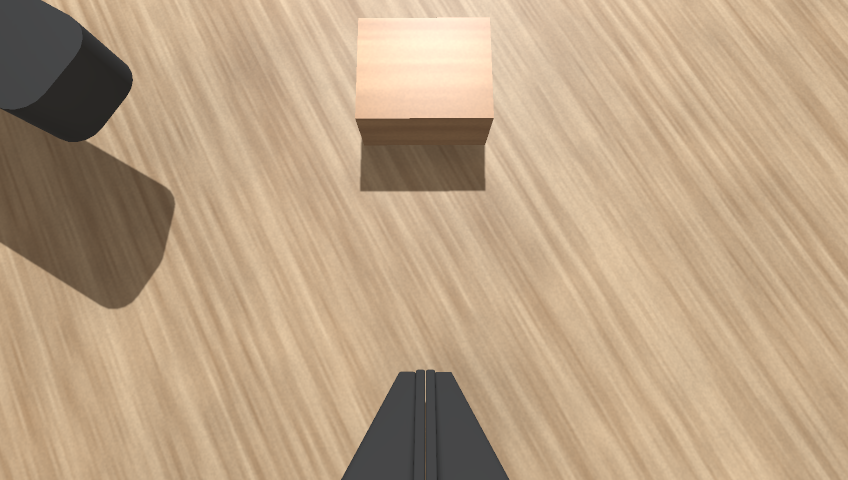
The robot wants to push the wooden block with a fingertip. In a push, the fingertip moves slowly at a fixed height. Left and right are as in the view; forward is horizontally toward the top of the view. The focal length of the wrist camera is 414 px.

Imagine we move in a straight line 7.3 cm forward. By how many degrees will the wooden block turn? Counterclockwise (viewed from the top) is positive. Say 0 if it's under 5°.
0
